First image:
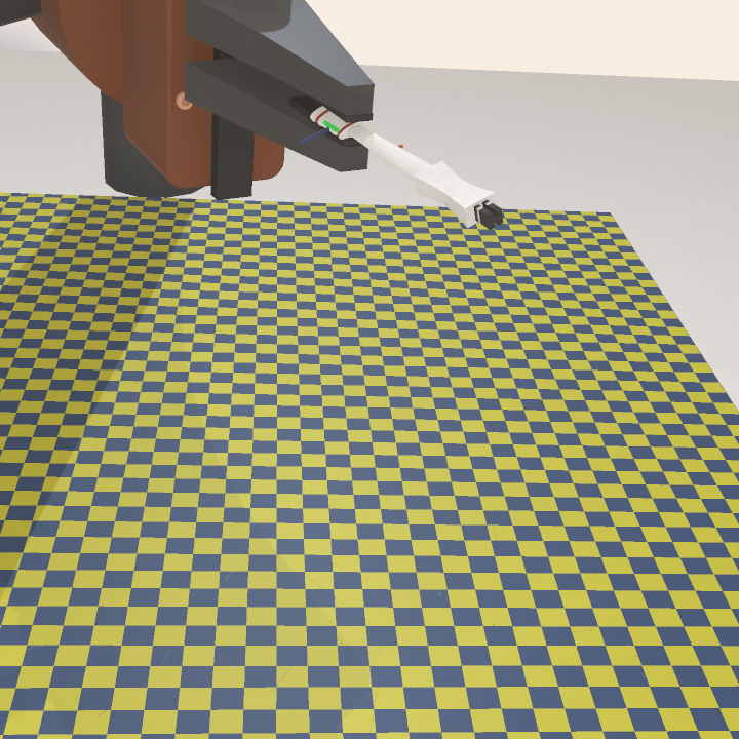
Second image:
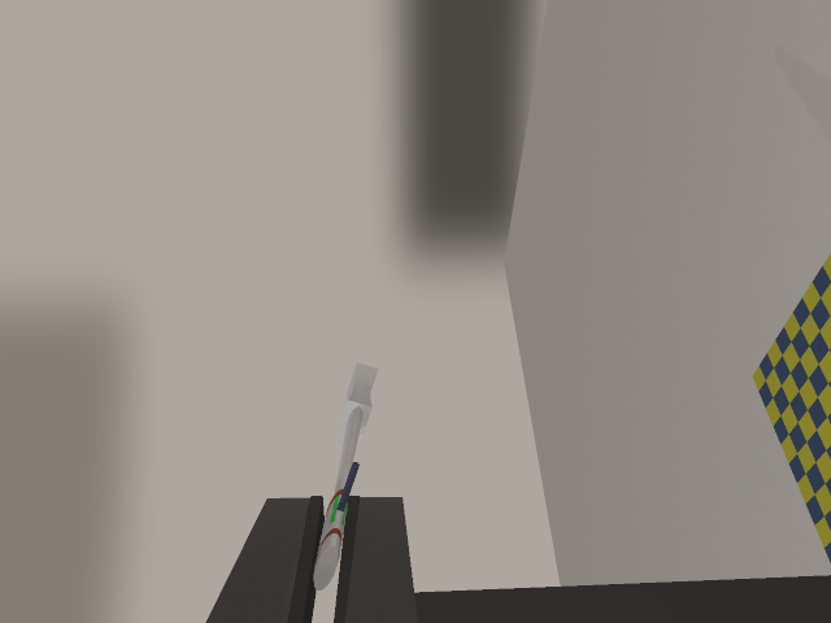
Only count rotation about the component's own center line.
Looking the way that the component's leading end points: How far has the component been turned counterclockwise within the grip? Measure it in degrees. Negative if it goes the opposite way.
-18

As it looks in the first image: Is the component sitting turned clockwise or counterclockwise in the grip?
Counterclockwise
